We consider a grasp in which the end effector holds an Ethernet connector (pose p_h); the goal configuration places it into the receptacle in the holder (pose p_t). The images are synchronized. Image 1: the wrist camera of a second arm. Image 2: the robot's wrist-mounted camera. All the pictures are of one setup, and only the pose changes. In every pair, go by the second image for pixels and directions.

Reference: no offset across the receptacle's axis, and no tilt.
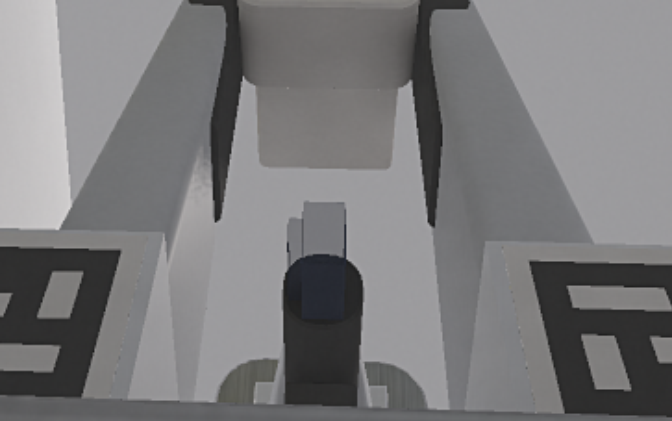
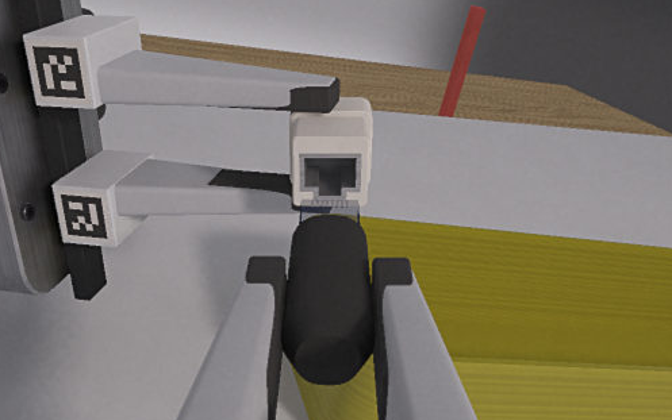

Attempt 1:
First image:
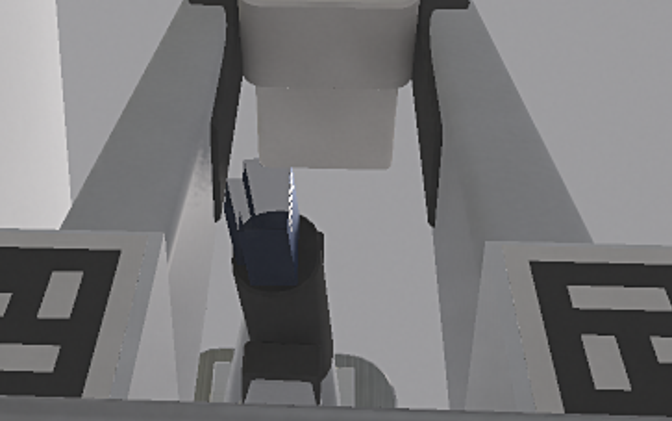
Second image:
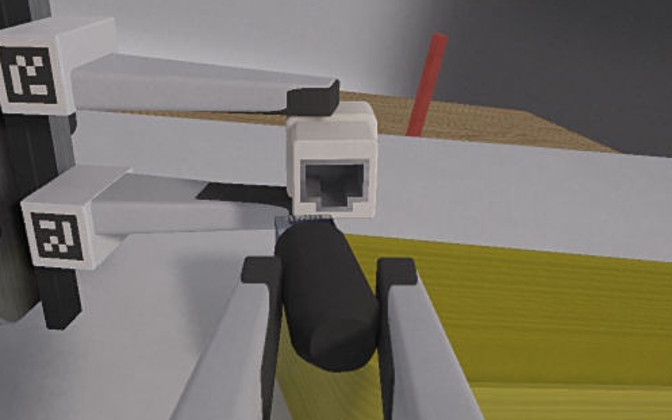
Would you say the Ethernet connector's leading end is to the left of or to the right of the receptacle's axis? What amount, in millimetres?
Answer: 7.6 mm left
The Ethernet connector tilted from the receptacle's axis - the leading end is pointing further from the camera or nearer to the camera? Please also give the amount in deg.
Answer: 4 degrees further
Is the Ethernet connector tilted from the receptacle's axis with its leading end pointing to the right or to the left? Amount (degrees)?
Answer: 6 degrees left
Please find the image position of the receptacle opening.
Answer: (334, 181)

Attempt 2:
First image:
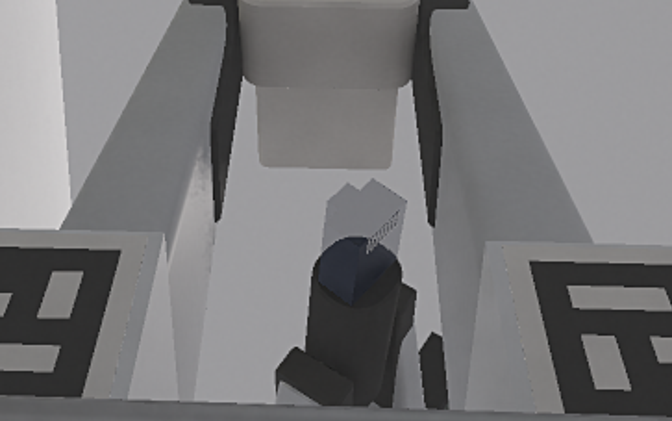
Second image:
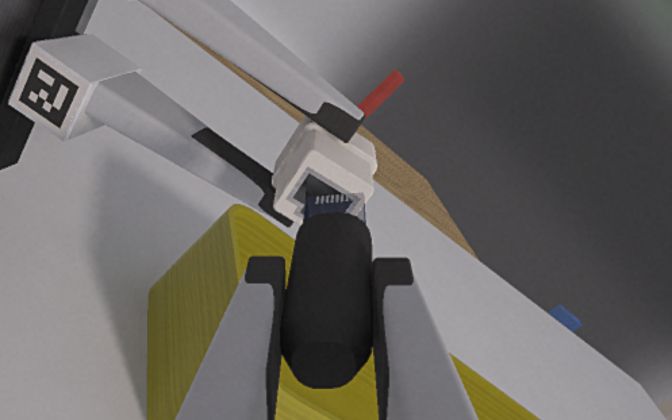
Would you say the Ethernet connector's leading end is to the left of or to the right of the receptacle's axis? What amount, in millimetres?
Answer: 3.0 mm right
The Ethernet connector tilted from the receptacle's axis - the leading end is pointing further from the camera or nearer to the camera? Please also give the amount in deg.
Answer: 2 degrees nearer
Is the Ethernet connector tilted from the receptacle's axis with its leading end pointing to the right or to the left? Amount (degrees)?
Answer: 2 degrees right
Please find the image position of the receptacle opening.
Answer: (323, 198)

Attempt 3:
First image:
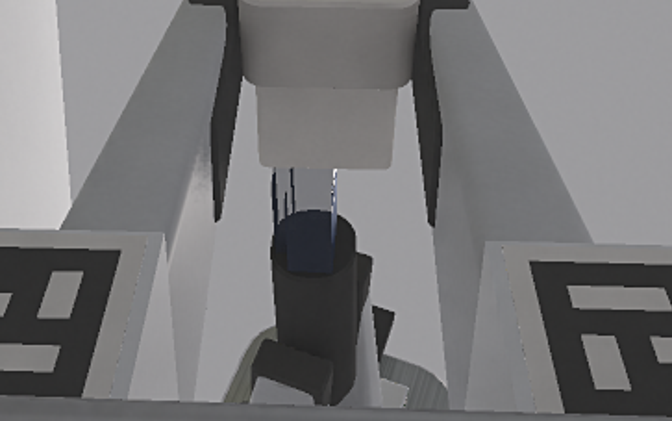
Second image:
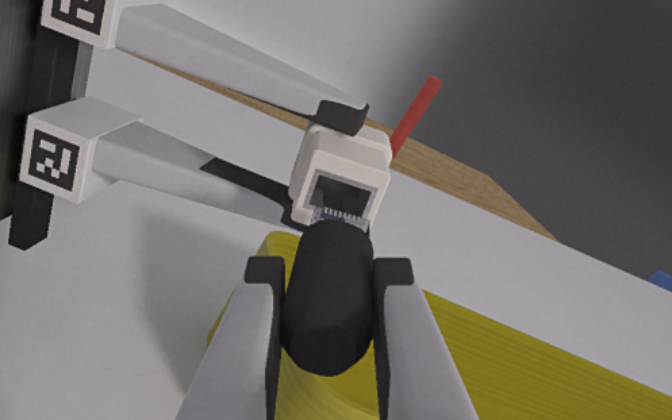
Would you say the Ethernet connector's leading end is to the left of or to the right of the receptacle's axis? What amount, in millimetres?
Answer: 0.5 mm left
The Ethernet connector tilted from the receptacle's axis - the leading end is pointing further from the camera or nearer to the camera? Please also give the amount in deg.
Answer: 3 degrees further
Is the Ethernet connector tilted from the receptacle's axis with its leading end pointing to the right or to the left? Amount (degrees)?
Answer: 3 degrees right
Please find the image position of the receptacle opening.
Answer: (340, 197)

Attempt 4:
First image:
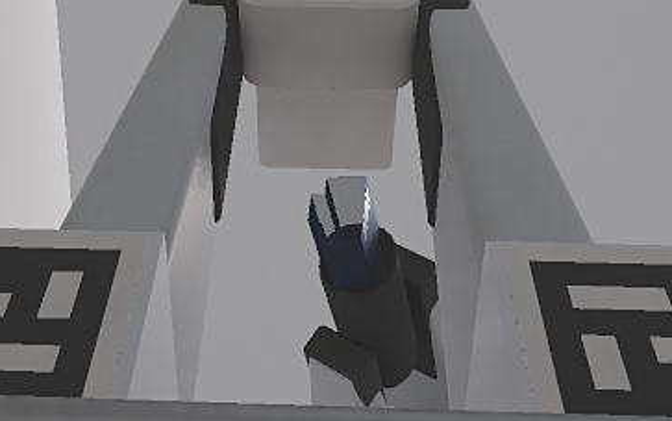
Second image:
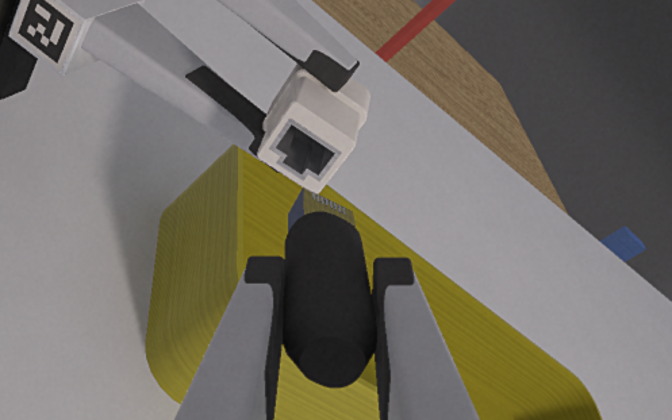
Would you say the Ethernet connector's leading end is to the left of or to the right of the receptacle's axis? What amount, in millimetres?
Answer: 6.7 mm right
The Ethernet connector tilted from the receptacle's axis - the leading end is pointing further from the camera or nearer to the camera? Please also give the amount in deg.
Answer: 9 degrees further
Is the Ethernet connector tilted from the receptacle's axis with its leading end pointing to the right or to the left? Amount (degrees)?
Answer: 7 degrees left
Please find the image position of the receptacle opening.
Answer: (305, 150)
